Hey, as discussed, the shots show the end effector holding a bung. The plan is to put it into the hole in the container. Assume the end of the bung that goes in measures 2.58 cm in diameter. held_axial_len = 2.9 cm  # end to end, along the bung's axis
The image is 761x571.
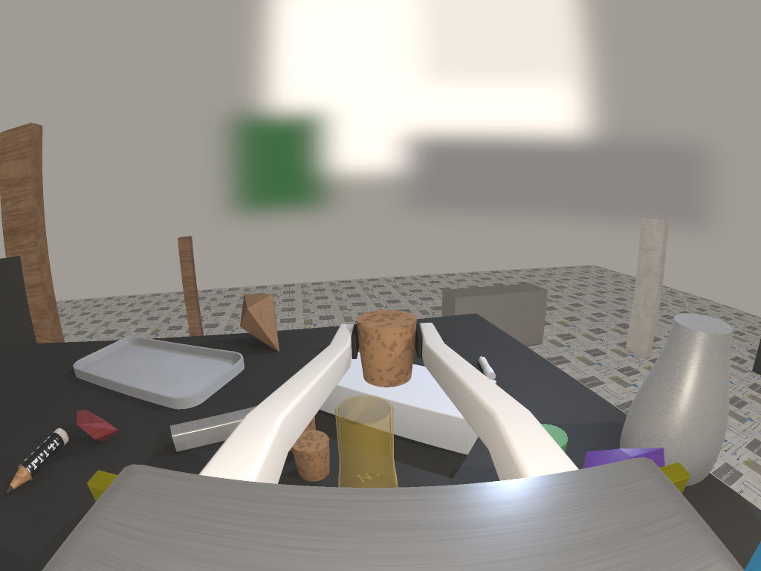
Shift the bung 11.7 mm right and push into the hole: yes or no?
No. That move goes the wrong way. Shift the bung 11.7 mm left. Then slide it straight in.
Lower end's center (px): (387, 376)
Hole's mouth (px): (364, 409)
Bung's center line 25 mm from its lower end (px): (386, 327)
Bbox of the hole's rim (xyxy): [338, 396, 390, 423]
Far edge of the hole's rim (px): (364, 396)
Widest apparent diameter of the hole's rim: 52 px
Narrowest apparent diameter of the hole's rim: 27 px
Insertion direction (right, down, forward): [0.02, 0.97, 0.23]
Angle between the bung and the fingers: 90°
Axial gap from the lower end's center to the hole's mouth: 18.2 mm
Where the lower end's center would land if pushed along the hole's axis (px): (387, 408)
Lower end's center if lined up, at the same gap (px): (362, 377)
